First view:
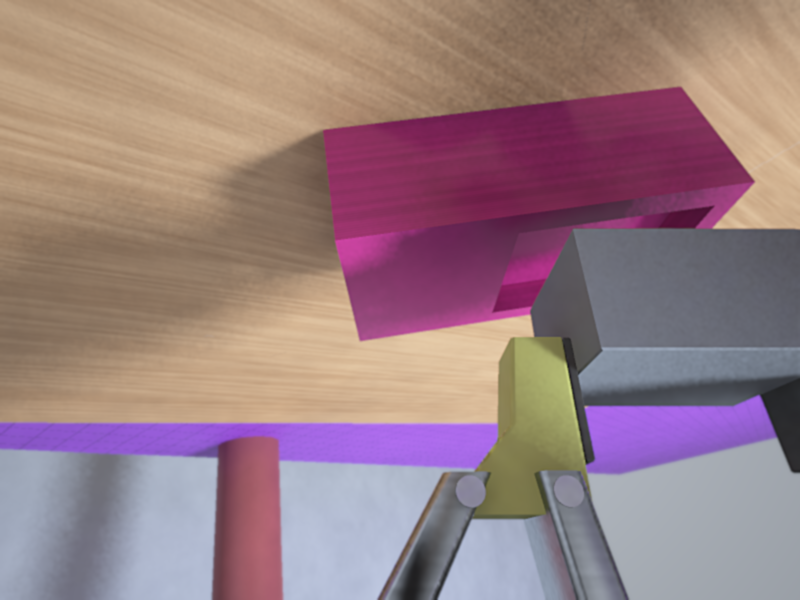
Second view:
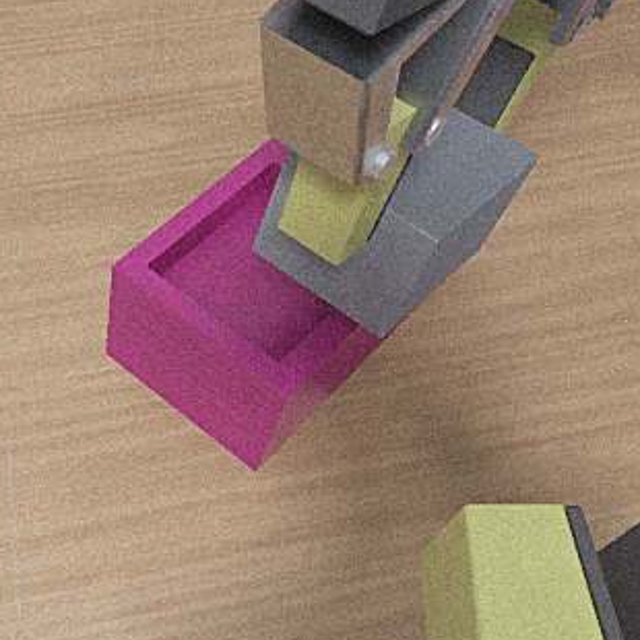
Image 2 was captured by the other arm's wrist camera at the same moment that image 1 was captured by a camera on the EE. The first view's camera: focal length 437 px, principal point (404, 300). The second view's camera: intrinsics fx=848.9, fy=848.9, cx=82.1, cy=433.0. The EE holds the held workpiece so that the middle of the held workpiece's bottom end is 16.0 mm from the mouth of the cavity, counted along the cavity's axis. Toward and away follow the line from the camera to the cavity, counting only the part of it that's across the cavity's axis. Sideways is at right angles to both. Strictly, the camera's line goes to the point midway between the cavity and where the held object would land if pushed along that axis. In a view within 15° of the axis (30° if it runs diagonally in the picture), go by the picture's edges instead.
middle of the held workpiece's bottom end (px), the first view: (644, 274)
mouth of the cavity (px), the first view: (589, 265)
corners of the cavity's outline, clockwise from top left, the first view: (519, 233), (715, 205), (641, 289), (491, 312)
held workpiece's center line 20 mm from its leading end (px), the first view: (671, 359)
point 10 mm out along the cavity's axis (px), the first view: (603, 296)
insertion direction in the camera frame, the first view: [-0.17, -0.85, 0.49]
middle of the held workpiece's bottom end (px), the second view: (368, 250)
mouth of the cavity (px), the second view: (276, 254)
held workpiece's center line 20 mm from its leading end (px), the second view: (408, 173)
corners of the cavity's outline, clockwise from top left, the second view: (145, 265), (273, 161), (402, 243), (278, 362)
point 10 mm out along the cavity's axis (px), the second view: (285, 224)
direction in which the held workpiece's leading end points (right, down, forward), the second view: [-0.13, 0.60, 0.79]
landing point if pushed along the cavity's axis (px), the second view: (346, 298)
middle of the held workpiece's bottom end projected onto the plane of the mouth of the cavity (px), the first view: (615, 219)
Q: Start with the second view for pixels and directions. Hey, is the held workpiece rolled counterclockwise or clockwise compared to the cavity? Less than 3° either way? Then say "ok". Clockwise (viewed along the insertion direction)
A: ok
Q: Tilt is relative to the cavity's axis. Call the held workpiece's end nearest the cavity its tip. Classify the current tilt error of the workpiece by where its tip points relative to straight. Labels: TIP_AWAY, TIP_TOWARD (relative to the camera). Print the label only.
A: TIP_TOWARD
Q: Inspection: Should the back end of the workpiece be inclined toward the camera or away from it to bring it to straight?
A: The back end should be inclined 9° toward the camera.
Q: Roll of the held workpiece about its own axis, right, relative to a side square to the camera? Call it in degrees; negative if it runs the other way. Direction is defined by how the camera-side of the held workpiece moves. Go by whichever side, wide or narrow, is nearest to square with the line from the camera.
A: -16
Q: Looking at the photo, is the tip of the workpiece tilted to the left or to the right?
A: To the left.
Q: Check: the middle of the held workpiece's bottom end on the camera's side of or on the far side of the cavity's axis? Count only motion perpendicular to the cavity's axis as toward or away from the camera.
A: camera's side
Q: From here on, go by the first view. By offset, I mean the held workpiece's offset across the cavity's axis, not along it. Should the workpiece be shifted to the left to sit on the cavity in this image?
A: Yes
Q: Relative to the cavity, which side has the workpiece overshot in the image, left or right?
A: Right
